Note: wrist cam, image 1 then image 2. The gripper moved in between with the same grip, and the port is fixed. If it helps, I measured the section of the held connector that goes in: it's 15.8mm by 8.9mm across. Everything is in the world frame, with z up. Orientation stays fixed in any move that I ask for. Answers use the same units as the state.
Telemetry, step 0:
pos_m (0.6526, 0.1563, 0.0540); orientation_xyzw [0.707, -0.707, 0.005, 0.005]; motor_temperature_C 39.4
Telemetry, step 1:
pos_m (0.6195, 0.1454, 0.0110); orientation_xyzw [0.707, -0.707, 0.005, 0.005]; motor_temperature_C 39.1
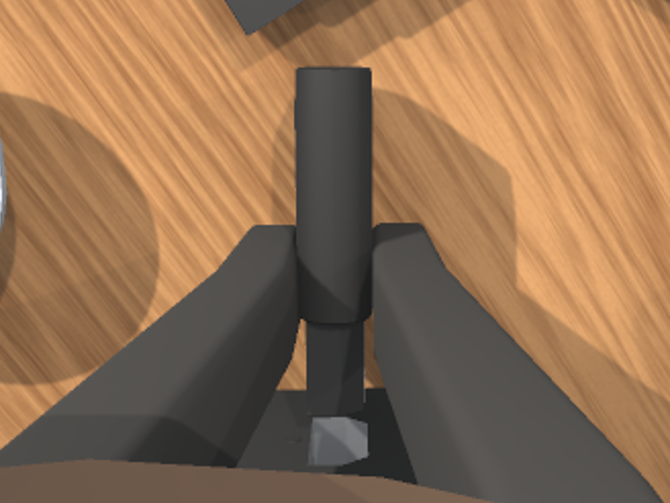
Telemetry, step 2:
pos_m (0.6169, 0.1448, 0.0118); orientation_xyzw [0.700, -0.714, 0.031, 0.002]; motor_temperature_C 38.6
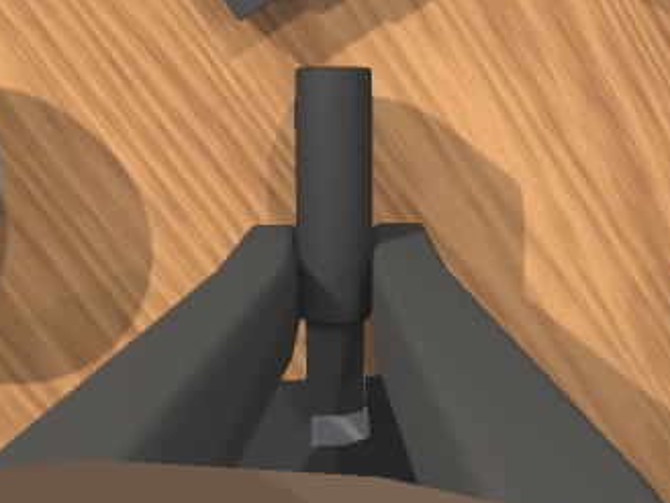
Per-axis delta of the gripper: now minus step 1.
(-0.0026, -0.0006, 0.0008)
